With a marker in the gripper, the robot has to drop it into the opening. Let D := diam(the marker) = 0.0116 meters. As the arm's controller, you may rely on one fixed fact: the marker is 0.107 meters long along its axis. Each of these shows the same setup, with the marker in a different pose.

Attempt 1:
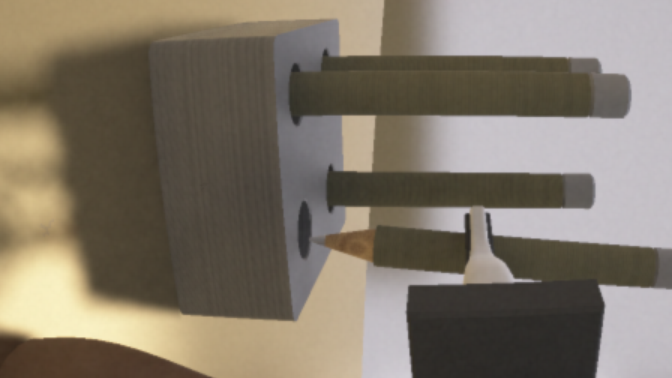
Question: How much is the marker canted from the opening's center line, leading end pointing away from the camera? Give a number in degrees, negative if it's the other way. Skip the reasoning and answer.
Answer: 1

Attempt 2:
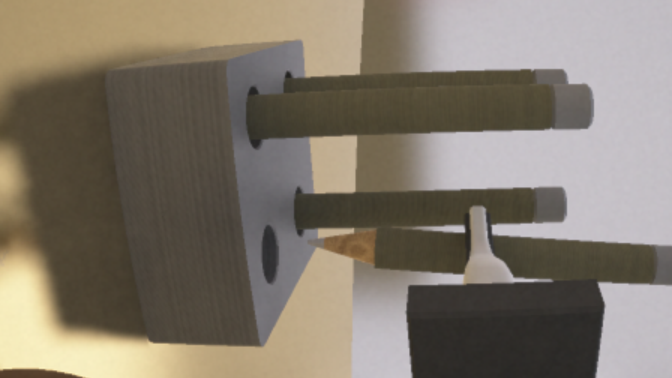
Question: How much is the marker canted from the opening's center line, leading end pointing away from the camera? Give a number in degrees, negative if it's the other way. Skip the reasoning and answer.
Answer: -3

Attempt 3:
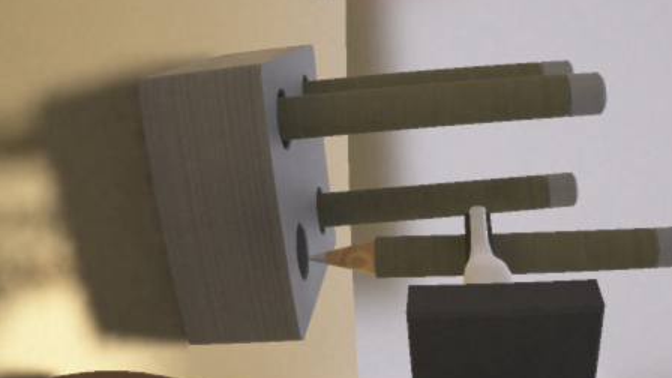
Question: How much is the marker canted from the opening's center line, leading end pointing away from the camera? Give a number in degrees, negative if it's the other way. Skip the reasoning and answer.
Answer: 2

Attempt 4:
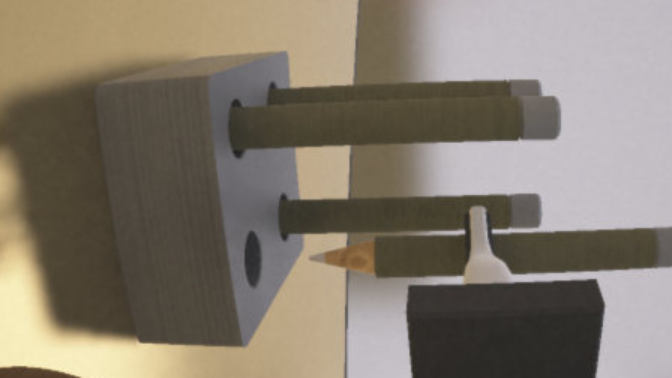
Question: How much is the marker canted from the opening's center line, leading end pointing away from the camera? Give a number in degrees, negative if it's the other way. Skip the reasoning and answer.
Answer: 0

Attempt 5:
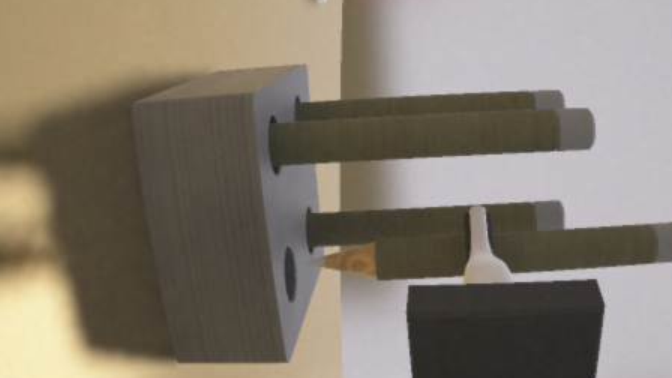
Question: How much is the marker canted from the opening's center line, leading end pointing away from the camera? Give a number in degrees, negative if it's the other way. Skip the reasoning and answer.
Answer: 0
